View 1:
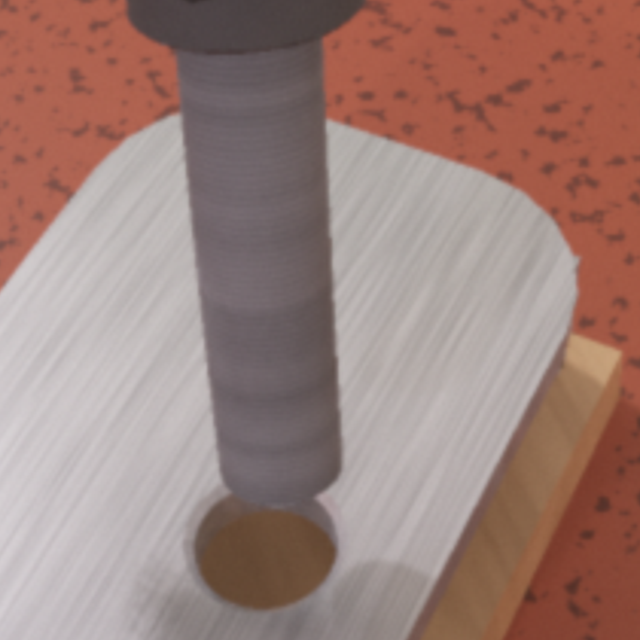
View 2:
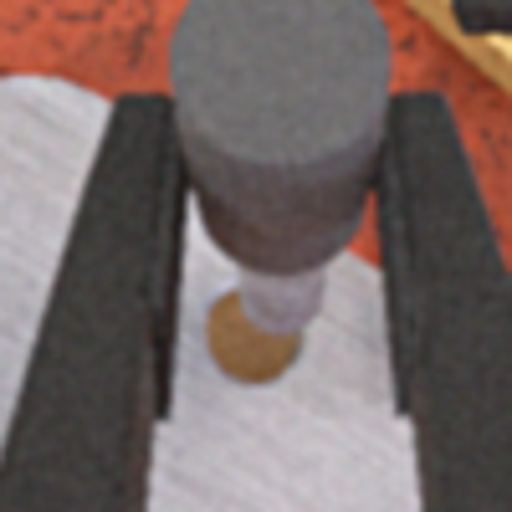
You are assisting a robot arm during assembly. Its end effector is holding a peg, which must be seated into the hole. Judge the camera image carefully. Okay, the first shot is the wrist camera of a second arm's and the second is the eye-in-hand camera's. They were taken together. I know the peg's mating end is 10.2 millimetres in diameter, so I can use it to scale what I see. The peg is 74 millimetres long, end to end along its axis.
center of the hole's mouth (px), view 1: [265, 540]
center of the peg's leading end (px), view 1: [282, 472]
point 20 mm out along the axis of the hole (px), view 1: [246, 406]
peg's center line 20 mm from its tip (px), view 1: [264, 265]
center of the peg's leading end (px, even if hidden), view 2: [282, 293]
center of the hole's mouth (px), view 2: [257, 330]
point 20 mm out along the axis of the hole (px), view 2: [306, 293]
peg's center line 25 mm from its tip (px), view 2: [282, 237]
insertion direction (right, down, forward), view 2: [-0.33, 0.39, 0.86]
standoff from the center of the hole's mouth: 10.6 mm
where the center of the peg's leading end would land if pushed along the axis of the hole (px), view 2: [258, 312]
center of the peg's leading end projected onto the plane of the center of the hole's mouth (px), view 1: [290, 539]
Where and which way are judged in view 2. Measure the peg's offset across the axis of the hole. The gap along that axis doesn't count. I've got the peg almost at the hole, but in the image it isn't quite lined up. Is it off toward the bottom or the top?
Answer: top
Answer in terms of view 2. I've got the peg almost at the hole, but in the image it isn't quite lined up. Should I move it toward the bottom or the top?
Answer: bottom
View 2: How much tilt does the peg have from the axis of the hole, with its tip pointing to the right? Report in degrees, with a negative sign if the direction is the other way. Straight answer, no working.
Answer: 17
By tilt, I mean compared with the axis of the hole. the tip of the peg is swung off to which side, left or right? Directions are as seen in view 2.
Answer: right
